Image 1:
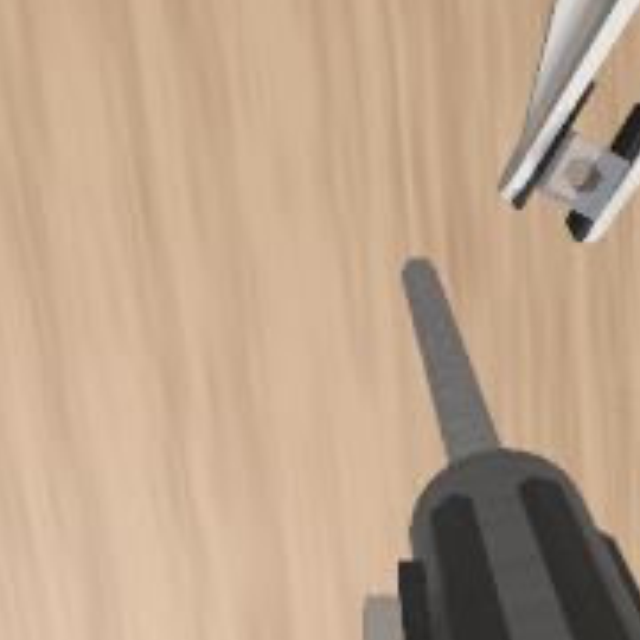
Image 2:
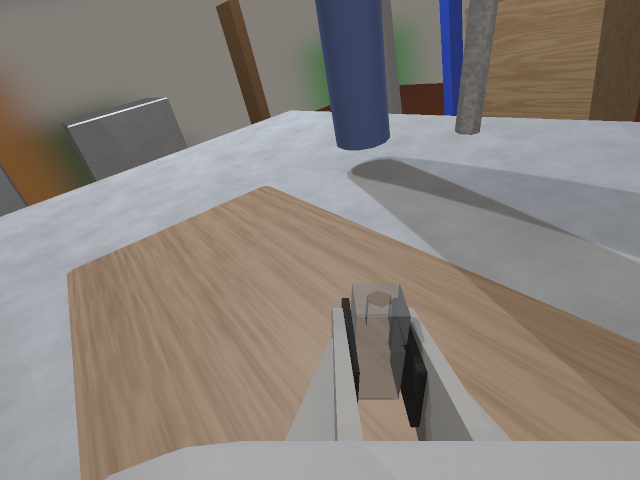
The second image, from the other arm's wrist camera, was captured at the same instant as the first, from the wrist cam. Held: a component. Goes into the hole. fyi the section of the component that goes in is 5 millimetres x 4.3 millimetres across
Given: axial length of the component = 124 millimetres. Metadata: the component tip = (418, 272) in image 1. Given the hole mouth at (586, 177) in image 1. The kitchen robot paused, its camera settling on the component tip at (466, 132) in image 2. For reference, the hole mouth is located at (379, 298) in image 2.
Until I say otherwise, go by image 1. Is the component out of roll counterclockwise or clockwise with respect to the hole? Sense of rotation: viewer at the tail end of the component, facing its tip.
counterclockwise
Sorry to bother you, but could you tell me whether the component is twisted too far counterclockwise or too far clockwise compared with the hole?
Counterclockwise
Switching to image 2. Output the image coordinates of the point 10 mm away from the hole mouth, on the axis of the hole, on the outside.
(383, 254)
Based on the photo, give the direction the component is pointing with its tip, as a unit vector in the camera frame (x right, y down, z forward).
[0.05, 0.90, 0.44]
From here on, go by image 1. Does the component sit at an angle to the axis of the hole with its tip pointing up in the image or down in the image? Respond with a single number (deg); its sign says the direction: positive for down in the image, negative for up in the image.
-2.5
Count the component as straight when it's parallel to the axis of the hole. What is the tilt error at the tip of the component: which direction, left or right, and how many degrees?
Left, 1.7°
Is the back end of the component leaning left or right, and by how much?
Right, 1.7°
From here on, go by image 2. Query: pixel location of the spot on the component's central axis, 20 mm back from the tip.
(480, 25)
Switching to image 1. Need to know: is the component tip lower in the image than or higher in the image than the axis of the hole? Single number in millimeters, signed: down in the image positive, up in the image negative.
+10
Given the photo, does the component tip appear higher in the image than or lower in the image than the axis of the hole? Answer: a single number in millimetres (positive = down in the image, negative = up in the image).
+10
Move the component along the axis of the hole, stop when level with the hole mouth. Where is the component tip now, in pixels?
(410, 237)
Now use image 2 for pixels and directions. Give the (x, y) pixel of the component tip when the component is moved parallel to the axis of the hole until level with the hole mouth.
(446, 245)
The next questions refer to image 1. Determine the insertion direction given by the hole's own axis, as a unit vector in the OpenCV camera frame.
[0.01, -0.25, 0.97]
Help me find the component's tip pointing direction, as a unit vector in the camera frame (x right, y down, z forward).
[-0.02, -0.29, 0.96]
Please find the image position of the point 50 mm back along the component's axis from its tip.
(455, 391)
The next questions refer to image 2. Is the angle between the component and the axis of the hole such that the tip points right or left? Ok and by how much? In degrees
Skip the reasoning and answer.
right, 3.0°
